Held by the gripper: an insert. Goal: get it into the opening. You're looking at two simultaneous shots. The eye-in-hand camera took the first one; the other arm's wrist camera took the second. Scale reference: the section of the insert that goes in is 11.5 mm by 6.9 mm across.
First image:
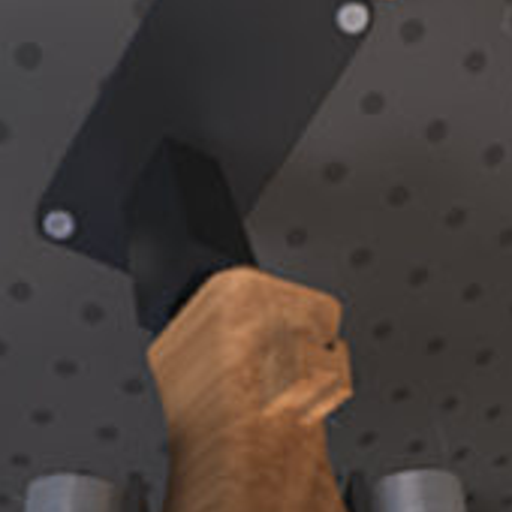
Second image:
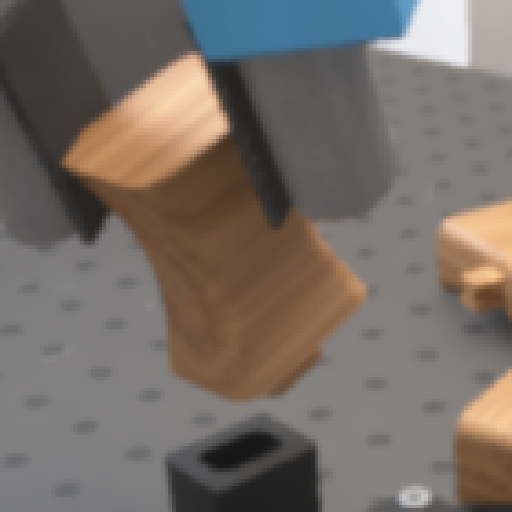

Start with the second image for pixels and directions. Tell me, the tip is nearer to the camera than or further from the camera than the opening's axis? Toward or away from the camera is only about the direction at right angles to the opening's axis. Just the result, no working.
Further

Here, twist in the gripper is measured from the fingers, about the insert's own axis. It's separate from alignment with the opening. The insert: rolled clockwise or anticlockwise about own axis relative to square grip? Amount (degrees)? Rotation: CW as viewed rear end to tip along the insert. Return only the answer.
Clockwise, 28°

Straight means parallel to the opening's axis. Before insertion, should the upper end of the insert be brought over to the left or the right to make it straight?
right

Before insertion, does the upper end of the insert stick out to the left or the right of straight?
left

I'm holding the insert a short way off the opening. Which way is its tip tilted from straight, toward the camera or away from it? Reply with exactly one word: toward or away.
away

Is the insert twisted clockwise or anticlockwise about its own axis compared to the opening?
Anticlockwise
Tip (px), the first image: (240, 289)
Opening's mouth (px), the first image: (199, 299)
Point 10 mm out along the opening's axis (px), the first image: (209, 338)
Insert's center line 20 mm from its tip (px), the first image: (243, 408)
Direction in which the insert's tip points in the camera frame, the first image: [0.00, -0.62, 0.79]
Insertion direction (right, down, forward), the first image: [-0.16, -0.37, 0.92]
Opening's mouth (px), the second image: (241, 450)
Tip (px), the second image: (286, 370)
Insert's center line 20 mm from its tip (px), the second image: (240, 264)
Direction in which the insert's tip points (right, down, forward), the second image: [0.21, 0.71, 0.67]
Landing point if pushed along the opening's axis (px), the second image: (291, 426)
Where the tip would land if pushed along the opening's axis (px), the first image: (229, 255)

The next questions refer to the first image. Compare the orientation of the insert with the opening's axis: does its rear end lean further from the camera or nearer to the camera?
Further
